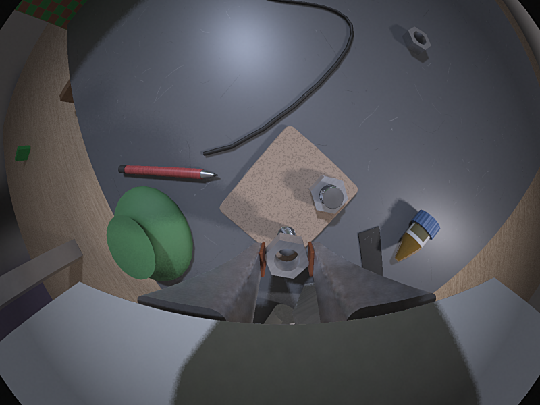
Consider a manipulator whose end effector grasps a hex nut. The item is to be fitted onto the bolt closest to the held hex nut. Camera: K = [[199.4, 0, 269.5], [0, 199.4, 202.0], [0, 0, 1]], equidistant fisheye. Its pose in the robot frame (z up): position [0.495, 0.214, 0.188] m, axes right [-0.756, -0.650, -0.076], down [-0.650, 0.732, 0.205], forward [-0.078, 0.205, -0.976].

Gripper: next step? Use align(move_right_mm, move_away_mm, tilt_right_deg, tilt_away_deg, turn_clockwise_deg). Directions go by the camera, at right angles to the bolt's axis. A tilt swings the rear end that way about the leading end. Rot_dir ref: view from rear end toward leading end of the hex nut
align(0.0, 0.1, 0, 0, 0)

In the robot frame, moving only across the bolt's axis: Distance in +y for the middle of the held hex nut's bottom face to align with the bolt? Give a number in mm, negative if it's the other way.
0

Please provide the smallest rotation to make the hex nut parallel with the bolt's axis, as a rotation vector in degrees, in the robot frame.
[0, 0, 0]

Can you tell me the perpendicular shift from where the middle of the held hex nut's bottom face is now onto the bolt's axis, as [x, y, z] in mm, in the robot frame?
[-0.1, 0.1, 0.0]

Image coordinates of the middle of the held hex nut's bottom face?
[286, 251]

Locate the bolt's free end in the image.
[286, 246]

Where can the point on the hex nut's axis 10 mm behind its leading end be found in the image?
[286, 257]

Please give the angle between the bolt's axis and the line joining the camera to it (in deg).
25 degrees

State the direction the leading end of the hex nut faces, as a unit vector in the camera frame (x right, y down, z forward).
[0.07, -0.20, 0.98]

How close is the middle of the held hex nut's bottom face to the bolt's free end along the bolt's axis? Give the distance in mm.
8 mm

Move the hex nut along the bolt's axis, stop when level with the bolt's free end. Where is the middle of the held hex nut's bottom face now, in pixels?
[286, 246]

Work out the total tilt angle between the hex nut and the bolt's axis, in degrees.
0 degrees
